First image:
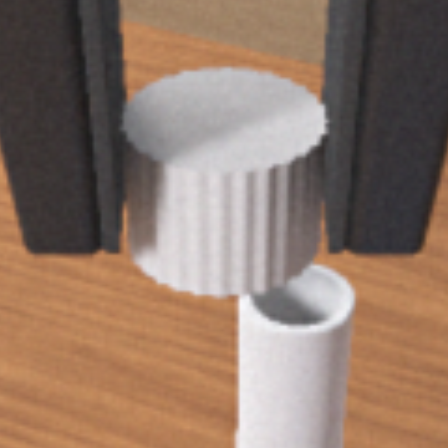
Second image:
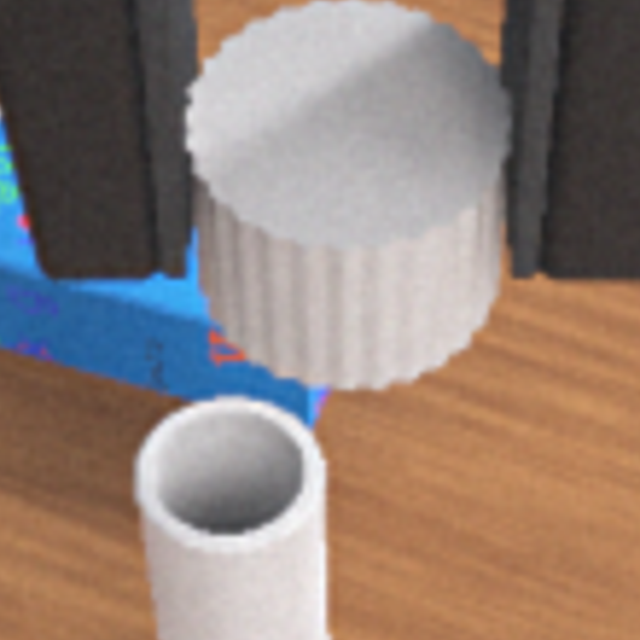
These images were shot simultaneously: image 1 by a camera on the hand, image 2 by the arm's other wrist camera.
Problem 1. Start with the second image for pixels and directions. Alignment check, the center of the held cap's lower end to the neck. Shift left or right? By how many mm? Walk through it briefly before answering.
Lower end at [348, 267], neck at [229, 471]
Gap along the axis ≈ 12.5 mm
Pushed straight on, it lands at [348, 390]
Its miss has a component of 123.0 px right
Scale that way ≈ 14.62 px/mm
Offset = 123.0 / 14.62 = 8.4 mm
=> 8.4 mm left
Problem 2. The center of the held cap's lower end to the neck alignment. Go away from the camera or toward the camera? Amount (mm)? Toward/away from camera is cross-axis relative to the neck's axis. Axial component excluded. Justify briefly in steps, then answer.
The second image: lower end at [348, 267], neck at [229, 471]
The first image: lower end at [224, 239], neck at [297, 296]
Let g be the gap along the axis, d the offset away from the second image's camera, and s the offset to the right in the second image
s ≈ 8.4 mm
In the second image it looks 12.3 mm out along the axis: 0.59 g + 0.81 d - 0.04 s = 12.3
In the first image it looks 5.3 mm out along the axis: 0.79 g - 0.61 d - 0.07 s = 5.3
Solving: g = 12.5 mm, d = 6.5 mm
=> 6.5 mm toward
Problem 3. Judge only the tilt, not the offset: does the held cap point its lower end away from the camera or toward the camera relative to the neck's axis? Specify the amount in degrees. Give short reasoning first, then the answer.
If it were straight, the held cap would be seen about 41° from end-on
It's seen about 39° from end-on
Its upper end leans 41 - 39 = 2° toward the camera, so its lower end points away from the camera
=> 2° away
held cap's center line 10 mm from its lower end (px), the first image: [224, 149]
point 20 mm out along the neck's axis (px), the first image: [305, 135]
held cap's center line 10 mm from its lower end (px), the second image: [348, 158]
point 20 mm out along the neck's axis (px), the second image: [212, 271]
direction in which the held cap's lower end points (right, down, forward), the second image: [0.00, 0.44, 0.90]
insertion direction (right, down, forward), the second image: [0.00, 0.48, 0.88]
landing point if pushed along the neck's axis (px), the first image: [224, 336]
